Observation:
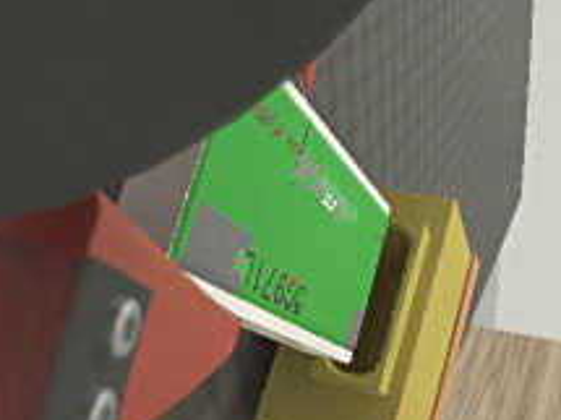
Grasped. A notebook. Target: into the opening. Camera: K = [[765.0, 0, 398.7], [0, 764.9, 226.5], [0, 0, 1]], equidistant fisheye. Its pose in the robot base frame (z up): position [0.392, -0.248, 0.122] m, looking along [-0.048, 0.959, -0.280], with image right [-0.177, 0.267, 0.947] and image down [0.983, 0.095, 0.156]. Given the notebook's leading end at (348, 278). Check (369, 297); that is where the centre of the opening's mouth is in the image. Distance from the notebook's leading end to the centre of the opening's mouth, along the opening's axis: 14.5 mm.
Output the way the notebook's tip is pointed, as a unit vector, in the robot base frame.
[0.20, 0.98, 0.01]
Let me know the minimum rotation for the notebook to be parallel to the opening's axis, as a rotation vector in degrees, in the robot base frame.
[-1, 0, -9]
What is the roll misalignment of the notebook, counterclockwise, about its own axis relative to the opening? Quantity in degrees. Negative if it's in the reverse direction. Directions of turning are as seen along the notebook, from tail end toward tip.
-1
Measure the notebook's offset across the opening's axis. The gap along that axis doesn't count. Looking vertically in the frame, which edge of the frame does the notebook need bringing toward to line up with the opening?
The bottom edge
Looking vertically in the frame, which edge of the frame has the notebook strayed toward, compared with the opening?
The top edge
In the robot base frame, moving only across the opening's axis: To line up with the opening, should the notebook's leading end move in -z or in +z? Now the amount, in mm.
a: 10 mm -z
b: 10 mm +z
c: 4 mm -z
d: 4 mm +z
d
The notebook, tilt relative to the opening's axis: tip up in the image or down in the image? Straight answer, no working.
Up
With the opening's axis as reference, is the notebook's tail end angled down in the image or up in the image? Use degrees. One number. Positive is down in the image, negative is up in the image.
8
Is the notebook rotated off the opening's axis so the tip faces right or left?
Right
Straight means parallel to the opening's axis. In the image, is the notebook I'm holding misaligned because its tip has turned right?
Yes
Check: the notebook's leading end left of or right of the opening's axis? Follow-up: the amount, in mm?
Left, 4 mm
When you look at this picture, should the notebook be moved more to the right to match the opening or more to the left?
right
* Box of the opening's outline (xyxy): [327, 225, 409, 373]
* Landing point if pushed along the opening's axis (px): (359, 293)
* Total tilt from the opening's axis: 9 deg
